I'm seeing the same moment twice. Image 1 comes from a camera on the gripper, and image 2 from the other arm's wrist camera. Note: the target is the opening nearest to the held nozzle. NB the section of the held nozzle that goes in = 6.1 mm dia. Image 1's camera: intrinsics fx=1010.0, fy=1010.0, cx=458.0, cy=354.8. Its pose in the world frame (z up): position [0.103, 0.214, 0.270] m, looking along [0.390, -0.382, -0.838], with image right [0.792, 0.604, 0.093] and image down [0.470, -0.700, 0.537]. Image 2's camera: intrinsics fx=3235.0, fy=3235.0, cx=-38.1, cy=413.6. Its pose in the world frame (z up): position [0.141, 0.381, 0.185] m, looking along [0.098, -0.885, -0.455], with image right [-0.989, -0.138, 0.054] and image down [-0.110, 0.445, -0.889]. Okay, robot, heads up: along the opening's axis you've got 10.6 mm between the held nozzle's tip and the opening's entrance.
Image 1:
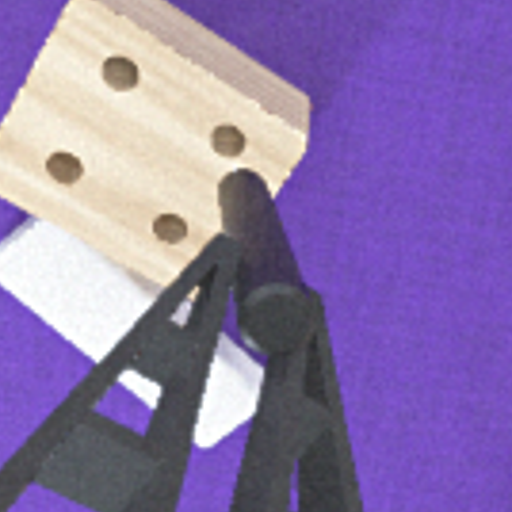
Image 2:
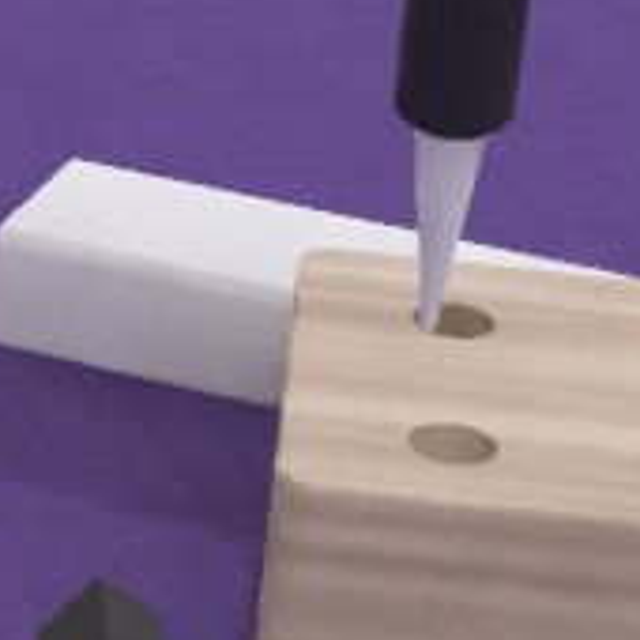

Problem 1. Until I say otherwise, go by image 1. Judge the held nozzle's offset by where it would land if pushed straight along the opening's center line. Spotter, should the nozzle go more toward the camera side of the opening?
Yes
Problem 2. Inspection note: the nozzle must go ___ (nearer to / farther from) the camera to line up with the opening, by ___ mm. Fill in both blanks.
Nearer to, 1 mm
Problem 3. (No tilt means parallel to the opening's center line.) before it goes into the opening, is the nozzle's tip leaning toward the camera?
no
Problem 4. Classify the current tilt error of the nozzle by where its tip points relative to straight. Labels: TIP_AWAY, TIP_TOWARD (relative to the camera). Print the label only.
TIP_AWAY
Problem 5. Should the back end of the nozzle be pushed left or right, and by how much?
Left, 5°
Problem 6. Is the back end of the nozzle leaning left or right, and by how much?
Right, 5°
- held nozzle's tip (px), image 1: (236, 169)
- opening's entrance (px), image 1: (228, 141)
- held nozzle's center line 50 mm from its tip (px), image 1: (253, 231)
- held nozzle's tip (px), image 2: (427, 325)
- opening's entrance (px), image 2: (452, 443)
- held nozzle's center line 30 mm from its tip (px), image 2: (463, 23)
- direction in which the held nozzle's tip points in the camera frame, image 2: [0.00, 0.76, 0.65]
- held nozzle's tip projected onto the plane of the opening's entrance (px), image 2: (412, 438)
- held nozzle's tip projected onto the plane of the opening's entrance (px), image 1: (241, 150)
